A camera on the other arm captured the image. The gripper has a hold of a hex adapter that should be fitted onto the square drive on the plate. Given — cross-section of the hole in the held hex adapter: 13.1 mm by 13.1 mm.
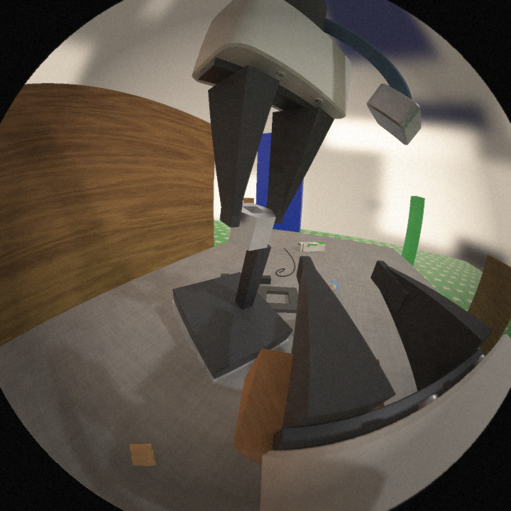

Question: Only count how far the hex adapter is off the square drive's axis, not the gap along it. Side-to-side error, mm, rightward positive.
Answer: -9.9 mm
